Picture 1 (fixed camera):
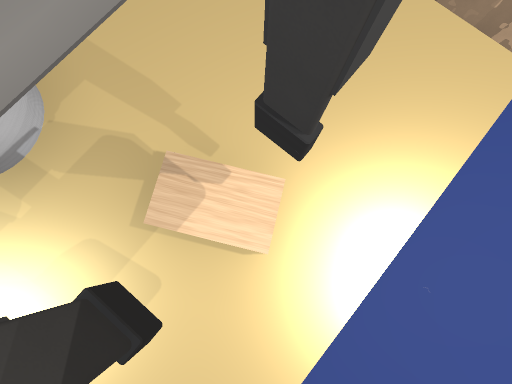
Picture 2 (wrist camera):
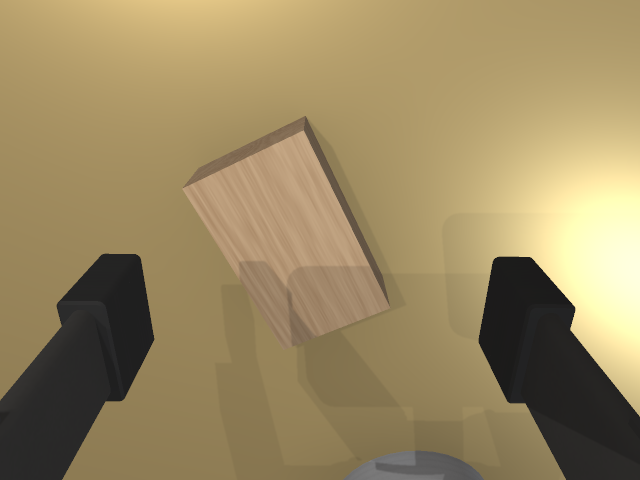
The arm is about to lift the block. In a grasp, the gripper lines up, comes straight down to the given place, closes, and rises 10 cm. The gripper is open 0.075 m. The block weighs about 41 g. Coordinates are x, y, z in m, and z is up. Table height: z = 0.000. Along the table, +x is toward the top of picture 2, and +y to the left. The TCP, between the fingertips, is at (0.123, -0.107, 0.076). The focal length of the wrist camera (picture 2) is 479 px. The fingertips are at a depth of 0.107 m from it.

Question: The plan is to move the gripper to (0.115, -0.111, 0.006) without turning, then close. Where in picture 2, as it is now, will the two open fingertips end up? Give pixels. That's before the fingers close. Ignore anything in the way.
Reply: (225, 216) and (432, 217)

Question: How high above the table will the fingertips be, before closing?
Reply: 0.006 m

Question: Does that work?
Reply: No

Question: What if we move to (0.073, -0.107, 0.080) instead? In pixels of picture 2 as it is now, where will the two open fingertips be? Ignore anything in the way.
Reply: (173, 472) and (461, 473)

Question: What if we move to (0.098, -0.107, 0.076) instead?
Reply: (163, 385) and (469, 387)
